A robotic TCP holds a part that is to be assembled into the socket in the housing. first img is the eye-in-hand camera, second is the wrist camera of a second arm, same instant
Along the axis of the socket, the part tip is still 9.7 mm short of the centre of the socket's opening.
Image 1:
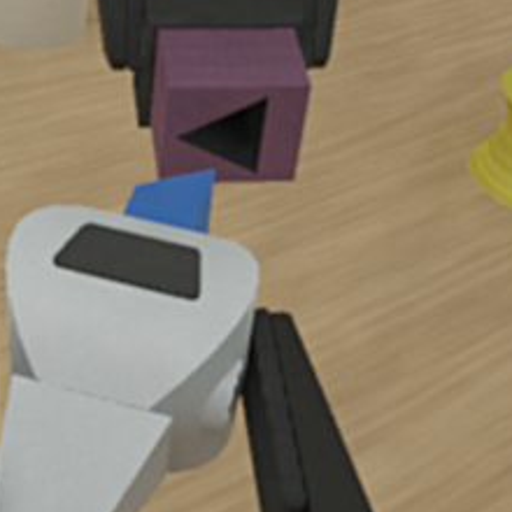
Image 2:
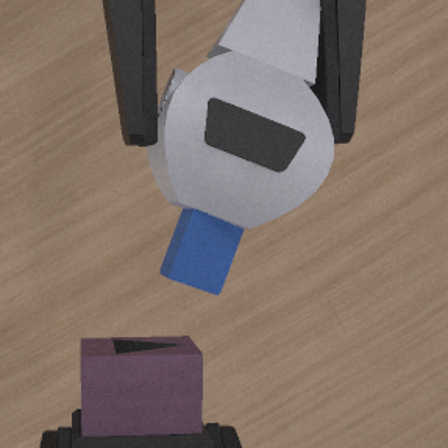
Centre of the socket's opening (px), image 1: [233, 136]
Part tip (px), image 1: [187, 195]
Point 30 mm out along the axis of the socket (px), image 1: [270, 314]
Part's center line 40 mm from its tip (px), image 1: [76, 459]
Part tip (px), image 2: [181, 282]
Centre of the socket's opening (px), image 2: [138, 345]
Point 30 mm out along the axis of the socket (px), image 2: [136, 152]
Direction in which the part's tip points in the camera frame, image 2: [-0.35, 0.93, -0.06]
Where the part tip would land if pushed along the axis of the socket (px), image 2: [181, 343]
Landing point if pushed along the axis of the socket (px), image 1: [178, 142]
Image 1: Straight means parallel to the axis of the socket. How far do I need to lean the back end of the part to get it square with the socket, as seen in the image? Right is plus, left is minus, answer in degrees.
21°
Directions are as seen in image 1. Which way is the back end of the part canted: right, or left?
It's canted left.
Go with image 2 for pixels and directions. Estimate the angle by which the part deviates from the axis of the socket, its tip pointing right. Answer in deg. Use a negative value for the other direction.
-21
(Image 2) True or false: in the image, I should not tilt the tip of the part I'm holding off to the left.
True
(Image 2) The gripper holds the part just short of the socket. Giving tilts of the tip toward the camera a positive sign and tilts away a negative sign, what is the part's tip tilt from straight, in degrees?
+4°
